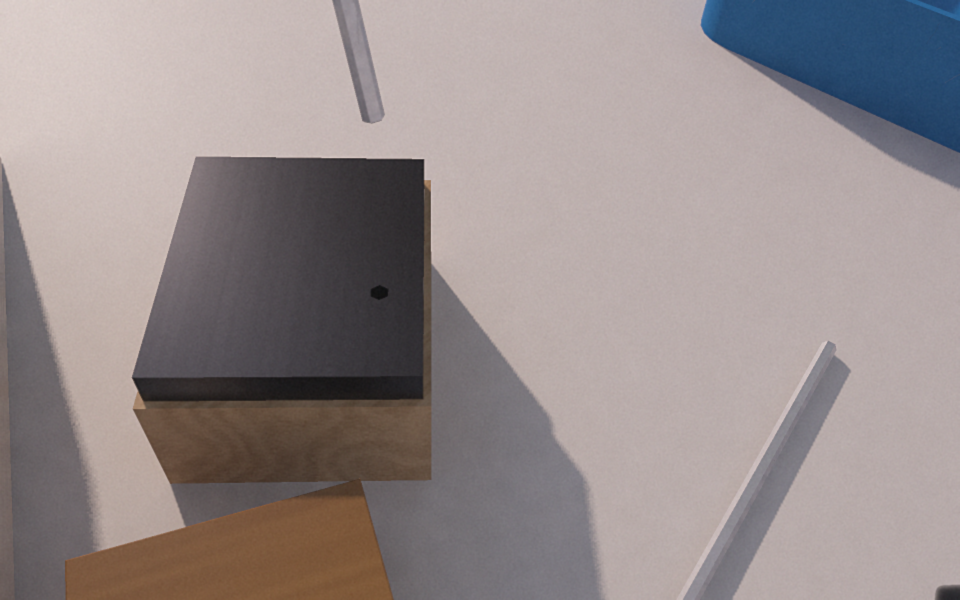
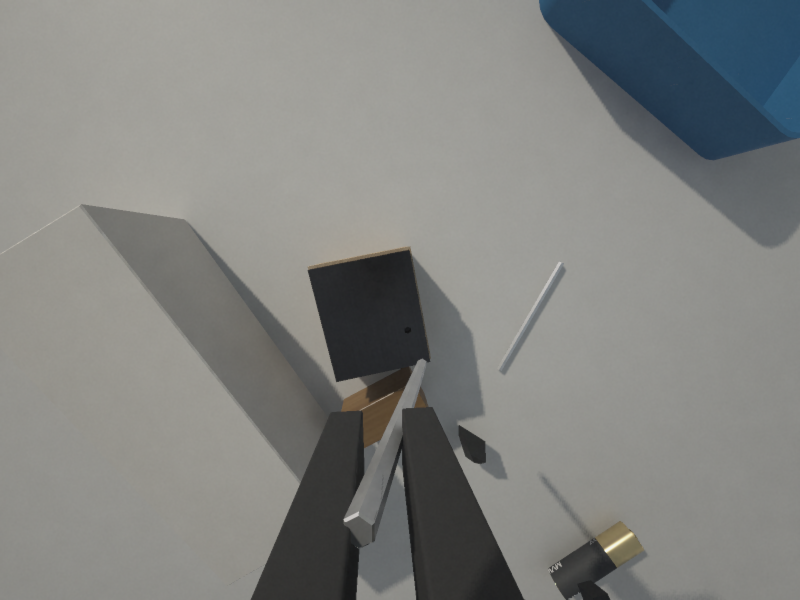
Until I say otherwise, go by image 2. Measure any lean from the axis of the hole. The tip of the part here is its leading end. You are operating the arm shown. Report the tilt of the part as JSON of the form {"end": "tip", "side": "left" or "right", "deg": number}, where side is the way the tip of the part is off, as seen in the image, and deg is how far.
{"end": "tip", "side": "right", "deg": 8}
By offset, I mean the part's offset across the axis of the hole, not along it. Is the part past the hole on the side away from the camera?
Yes
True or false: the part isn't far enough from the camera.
False
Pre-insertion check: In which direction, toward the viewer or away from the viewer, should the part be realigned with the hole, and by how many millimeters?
Toward the viewer, 1.1 mm
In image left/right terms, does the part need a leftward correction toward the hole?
Yes
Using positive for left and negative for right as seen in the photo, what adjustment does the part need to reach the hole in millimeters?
+0.9 mm
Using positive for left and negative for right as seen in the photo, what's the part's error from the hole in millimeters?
-0.9 mm
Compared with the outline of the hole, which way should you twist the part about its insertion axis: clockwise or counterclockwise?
Twist it counterclockwise.
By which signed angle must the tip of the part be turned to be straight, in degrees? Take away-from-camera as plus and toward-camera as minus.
-15°
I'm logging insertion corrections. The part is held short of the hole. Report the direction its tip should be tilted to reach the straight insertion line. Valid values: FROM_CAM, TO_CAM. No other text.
TO_CAM
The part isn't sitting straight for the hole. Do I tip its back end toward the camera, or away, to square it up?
Away
